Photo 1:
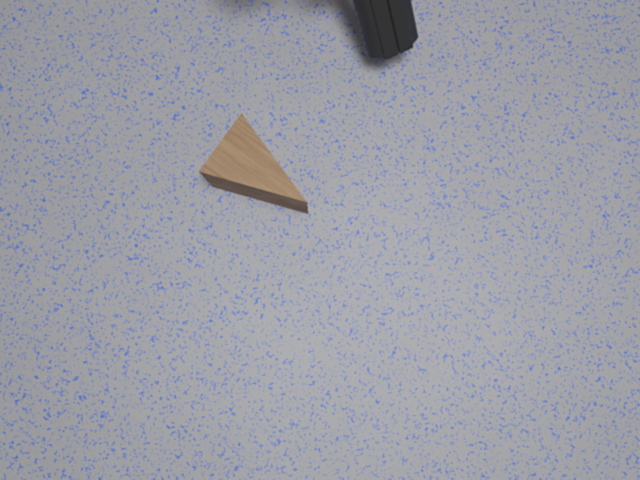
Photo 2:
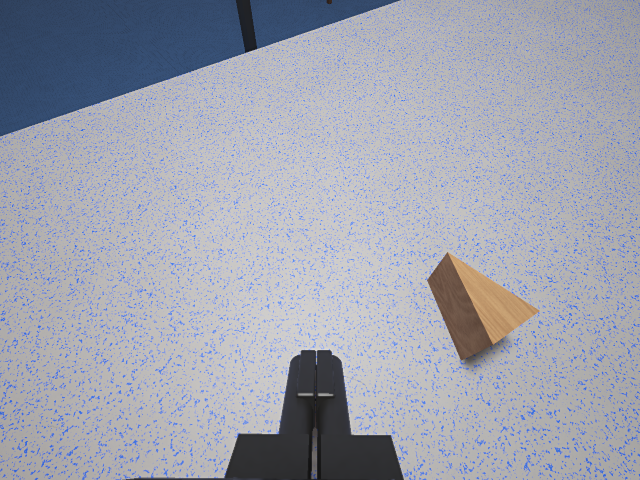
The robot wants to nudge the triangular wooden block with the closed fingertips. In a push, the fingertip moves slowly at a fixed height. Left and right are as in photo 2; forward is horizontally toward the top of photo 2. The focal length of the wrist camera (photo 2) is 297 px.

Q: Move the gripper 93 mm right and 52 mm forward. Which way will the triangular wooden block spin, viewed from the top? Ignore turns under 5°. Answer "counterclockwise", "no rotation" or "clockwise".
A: clockwise

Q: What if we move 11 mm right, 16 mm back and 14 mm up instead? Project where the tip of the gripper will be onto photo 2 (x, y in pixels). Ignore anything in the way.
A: [342, 399]

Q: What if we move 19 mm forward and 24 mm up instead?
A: [316, 307]

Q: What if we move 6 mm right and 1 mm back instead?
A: [329, 366]
